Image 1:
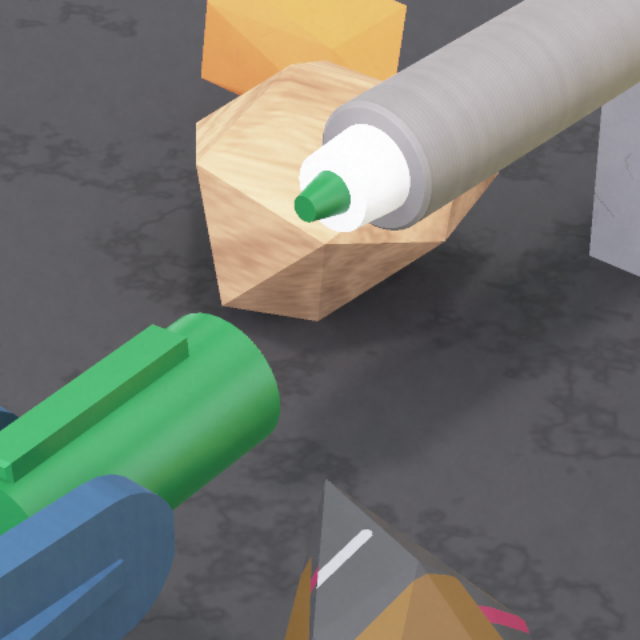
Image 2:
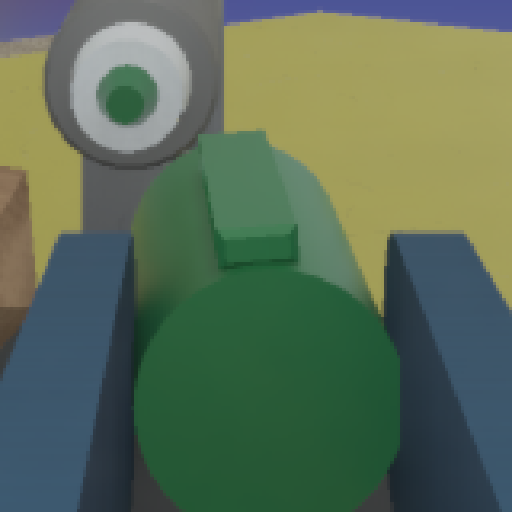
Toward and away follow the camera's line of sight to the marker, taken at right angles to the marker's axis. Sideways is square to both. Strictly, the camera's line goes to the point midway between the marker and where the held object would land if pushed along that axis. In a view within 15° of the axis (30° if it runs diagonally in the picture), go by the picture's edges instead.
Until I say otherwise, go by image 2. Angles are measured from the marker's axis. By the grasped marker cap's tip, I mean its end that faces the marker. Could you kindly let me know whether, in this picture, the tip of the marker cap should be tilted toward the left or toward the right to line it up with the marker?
The tip should be tilted toward the right.

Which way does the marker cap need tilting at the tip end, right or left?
Right

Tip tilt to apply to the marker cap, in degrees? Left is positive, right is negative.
-3°

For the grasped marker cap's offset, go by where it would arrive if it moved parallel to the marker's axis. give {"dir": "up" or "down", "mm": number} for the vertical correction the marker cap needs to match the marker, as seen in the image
{"dir": "up", "mm": 6.6}

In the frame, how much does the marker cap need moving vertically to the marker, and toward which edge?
6.6 mm, toward the top edge

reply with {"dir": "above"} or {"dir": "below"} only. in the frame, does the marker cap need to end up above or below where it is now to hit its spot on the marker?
{"dir": "above"}

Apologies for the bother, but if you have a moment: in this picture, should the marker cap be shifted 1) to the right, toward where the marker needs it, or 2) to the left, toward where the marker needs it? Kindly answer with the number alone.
2

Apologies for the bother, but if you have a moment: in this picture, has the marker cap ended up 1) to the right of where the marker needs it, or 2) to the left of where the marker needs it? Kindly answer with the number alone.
1

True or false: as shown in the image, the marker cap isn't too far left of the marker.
True
